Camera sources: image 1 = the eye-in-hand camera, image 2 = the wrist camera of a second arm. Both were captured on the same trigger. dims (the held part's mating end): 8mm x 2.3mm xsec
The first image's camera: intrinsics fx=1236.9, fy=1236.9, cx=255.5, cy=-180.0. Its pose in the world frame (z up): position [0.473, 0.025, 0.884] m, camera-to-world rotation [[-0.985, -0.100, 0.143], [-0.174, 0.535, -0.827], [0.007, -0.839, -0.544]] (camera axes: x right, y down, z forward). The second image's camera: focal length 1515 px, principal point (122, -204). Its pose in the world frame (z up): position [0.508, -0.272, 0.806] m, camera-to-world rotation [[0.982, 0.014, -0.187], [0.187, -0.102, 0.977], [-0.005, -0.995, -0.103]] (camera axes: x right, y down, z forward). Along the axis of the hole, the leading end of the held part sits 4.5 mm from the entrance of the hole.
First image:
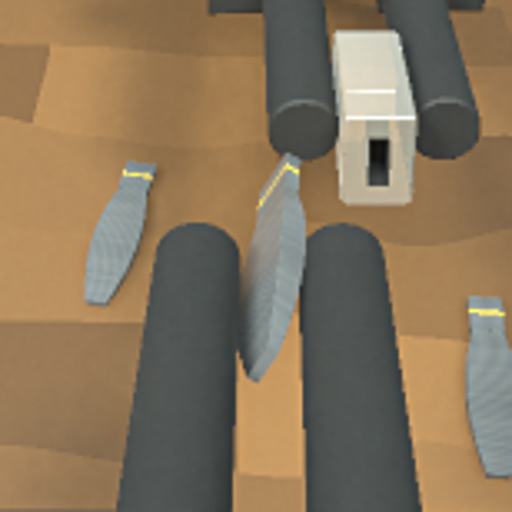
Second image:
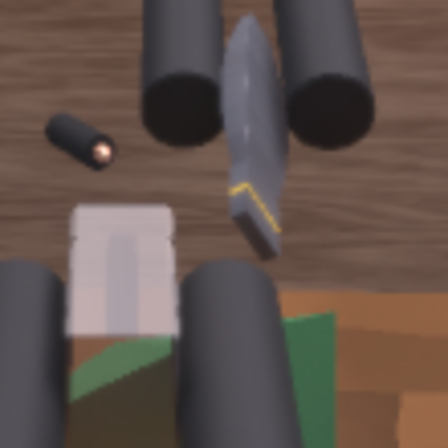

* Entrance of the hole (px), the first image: (379, 162)
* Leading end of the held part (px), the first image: (280, 174)
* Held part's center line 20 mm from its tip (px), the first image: (273, 251)
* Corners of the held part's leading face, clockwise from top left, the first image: (287, 151), (300, 158), (273, 198), (260, 191)
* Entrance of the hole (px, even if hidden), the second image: (122, 270)
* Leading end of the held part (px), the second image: (255, 236)
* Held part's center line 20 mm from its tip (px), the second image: (255, 130)
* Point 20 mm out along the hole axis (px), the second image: (122, 179)
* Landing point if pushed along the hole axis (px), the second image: (258, 258)
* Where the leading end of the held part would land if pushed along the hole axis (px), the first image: (279, 155)
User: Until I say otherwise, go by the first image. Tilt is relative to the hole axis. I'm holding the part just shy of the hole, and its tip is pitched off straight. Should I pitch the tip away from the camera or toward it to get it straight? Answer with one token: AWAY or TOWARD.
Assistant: TOWARD
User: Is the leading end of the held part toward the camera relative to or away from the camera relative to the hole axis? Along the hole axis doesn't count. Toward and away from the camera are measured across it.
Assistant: Toward
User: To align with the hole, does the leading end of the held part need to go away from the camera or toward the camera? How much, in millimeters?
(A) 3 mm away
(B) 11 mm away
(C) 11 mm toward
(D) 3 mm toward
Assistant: A
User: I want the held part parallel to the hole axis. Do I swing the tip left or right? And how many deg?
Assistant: 4° left
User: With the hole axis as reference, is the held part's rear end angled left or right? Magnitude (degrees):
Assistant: 4° left
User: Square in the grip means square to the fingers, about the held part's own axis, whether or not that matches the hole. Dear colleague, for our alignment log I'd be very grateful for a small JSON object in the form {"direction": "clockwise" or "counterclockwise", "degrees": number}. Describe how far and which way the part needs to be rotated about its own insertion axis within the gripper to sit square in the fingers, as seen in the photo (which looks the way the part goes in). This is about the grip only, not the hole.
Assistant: {"direction": "counterclockwise", "degrees": 31}
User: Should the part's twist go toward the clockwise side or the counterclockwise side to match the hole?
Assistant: counterclockwise
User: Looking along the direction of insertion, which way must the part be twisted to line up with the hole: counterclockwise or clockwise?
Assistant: counterclockwise
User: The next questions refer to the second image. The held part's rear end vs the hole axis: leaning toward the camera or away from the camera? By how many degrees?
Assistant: 9° toward
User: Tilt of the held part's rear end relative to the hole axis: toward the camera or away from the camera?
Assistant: Toward
